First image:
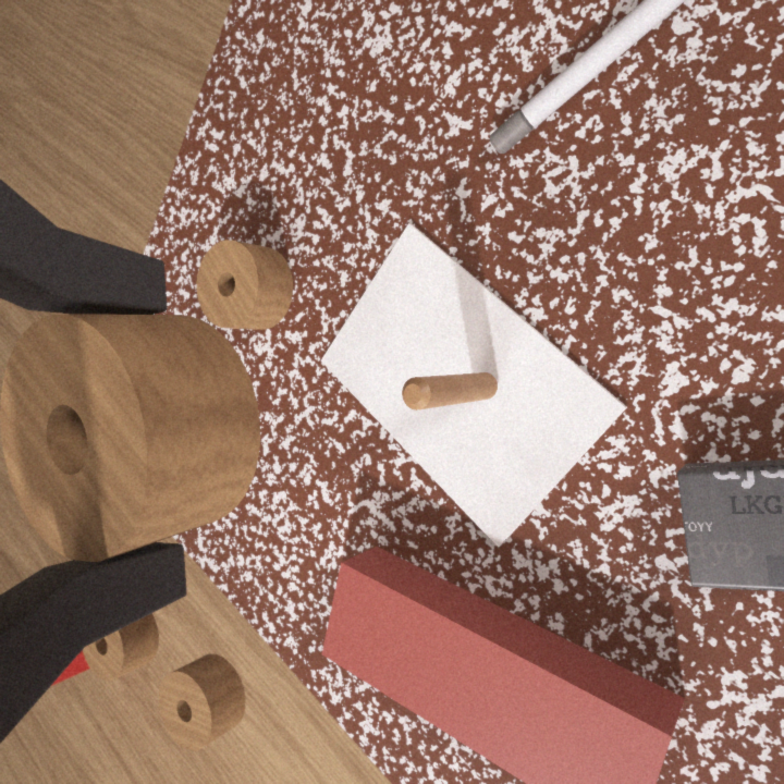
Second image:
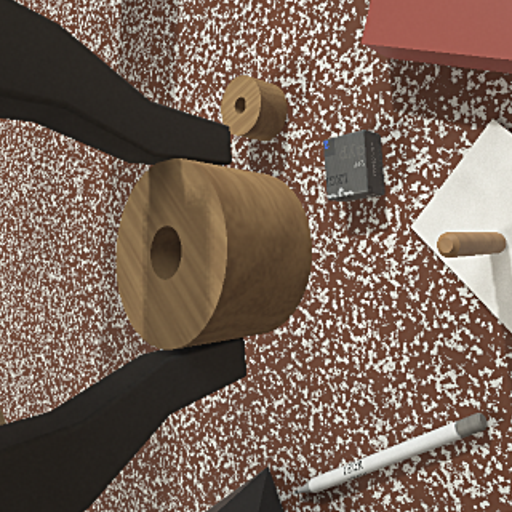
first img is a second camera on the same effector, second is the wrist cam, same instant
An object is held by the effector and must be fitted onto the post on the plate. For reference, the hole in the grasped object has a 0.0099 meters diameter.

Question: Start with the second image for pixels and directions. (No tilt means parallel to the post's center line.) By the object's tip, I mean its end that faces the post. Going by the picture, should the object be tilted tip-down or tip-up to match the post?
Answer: tip-up

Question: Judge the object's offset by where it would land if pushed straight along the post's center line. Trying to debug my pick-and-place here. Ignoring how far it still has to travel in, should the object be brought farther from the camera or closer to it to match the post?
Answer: Closer

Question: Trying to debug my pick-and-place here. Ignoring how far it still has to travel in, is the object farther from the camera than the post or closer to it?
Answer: Farther
